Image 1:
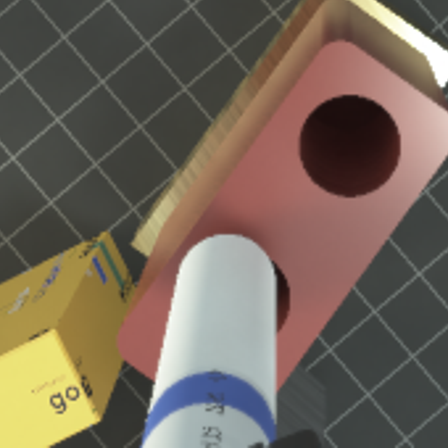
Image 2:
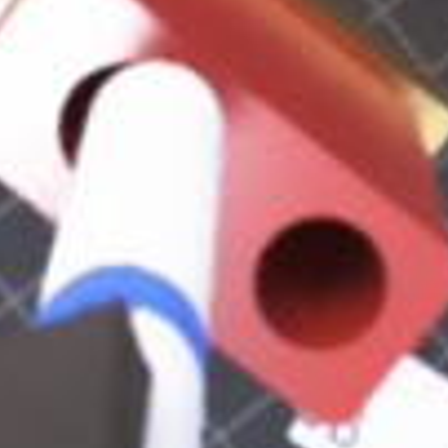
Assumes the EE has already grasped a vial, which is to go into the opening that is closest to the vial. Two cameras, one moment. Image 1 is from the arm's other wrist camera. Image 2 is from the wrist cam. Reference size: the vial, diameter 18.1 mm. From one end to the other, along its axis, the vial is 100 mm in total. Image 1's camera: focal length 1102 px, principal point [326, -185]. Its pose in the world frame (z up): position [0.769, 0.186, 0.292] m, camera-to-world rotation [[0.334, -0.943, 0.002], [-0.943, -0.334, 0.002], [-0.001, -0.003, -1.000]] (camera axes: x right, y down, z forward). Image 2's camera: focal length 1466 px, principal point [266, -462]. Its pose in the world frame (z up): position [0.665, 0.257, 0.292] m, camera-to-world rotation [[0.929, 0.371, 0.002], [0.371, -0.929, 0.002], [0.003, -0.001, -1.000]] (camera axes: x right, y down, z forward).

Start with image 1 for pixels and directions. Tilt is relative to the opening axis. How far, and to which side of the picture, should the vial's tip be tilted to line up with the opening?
3° to the right
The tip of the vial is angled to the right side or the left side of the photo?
It is angled to the left side.
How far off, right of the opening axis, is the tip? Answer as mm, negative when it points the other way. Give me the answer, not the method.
-3.0
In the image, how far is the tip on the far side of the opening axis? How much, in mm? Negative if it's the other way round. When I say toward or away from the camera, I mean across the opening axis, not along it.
-4.5
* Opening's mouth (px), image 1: [239, 299]
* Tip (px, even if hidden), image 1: [226, 280]
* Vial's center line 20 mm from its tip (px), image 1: [221, 331]
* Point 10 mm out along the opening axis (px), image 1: [234, 323]
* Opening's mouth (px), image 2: [122, 128]
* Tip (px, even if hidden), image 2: [156, 125]
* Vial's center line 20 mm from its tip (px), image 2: [144, 196]
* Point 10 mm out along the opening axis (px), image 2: [115, 158]
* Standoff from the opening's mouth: 3.6 mm
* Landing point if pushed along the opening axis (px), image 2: [158, 115]
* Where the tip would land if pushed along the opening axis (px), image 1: [228, 272]
